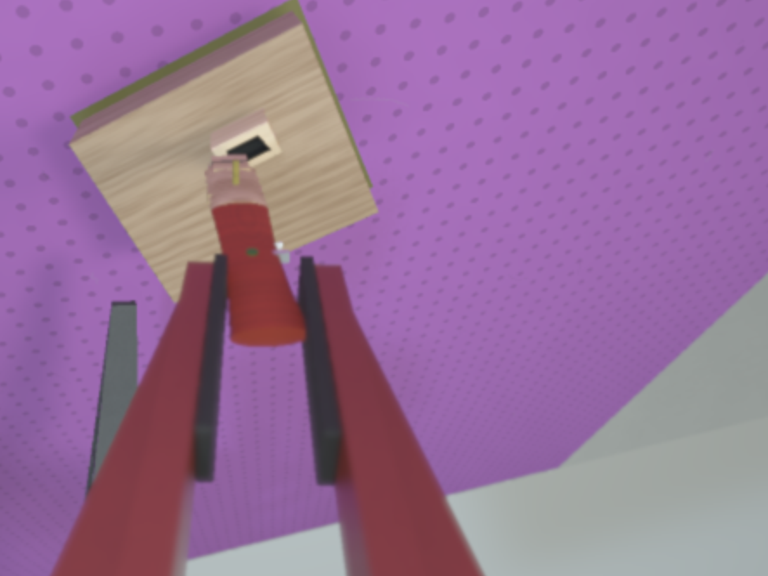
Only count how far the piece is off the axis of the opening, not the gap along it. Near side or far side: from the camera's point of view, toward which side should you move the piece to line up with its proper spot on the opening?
Near side
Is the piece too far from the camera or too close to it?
Too far from the camera, by 2 mm.
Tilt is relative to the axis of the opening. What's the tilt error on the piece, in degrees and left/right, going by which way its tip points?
3° left
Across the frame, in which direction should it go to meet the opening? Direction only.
right
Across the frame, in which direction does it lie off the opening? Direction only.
left
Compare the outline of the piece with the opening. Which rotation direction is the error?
Clockwise
